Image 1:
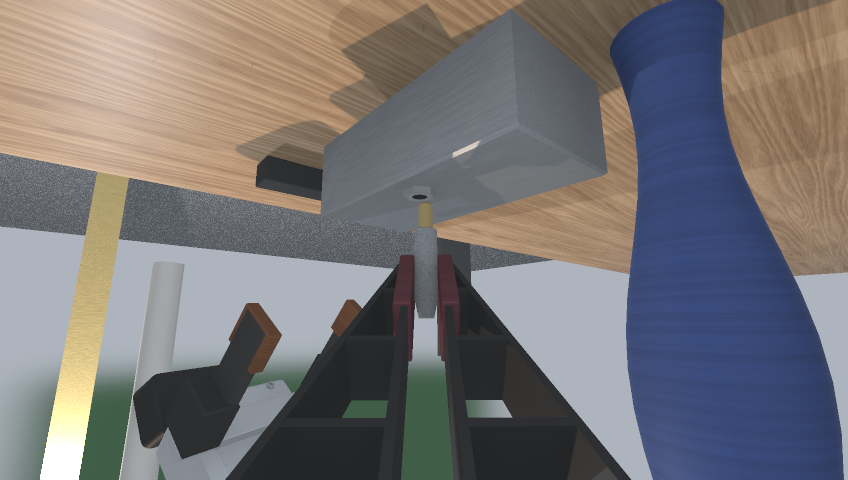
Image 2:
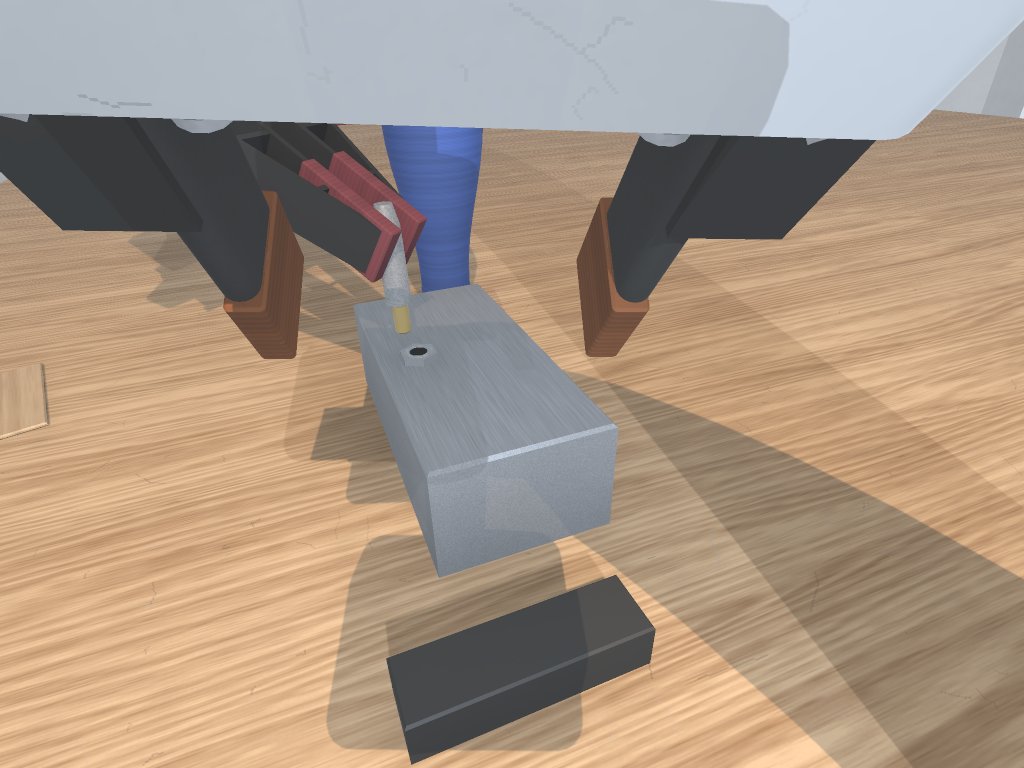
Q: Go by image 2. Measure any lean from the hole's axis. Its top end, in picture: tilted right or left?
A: left
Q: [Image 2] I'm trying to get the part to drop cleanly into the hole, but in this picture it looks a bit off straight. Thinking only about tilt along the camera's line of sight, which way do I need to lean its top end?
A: Toward the camera
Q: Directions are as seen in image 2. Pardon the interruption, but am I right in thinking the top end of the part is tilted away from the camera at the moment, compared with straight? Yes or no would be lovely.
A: Yes
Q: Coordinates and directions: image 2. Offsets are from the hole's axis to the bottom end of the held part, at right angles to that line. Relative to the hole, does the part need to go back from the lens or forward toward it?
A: Forward toward the lens, 6.2 mm.
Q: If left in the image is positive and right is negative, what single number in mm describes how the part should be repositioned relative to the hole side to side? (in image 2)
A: -4.1 mm
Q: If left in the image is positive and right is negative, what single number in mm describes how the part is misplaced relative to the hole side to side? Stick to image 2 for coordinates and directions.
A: +4.1 mm
